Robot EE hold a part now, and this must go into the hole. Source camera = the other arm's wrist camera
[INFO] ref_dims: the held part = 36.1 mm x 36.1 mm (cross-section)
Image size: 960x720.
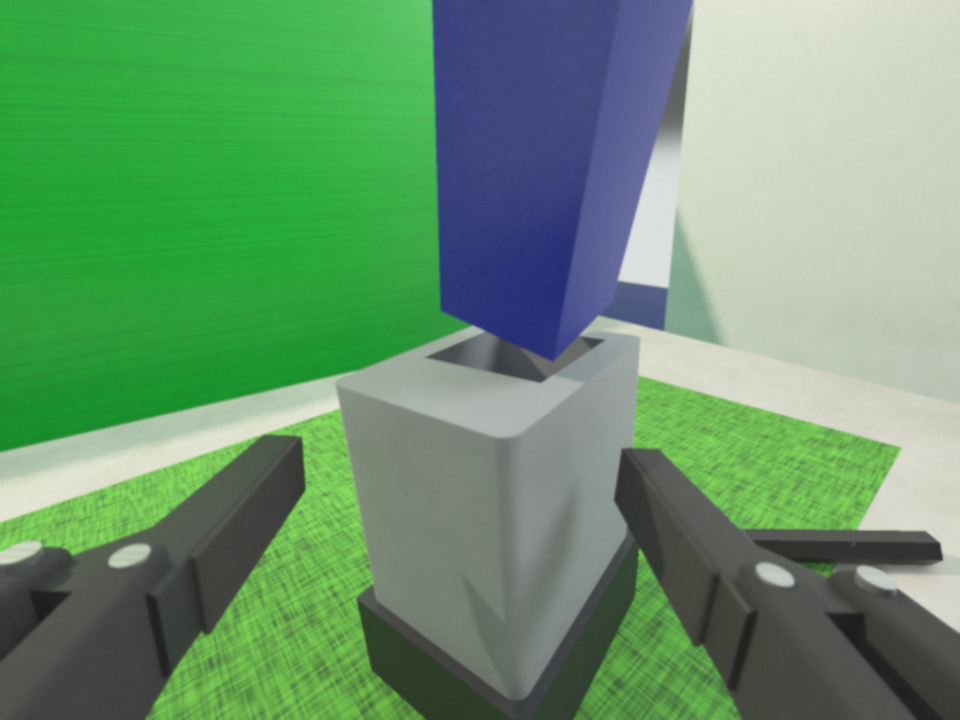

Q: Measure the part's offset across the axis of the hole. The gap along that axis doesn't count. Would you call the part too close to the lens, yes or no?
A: Yes
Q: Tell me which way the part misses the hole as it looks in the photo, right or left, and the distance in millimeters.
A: Right, 3.8 millimeters
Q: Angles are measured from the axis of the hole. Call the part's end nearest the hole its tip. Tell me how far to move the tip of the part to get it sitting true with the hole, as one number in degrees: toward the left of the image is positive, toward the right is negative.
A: -7°
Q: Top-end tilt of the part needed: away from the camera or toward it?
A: The top end needs tilting 19° away from the camera.
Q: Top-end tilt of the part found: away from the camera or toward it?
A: The top end is tilted 19° toward the camera.
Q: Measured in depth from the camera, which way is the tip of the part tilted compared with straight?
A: Away from the camera
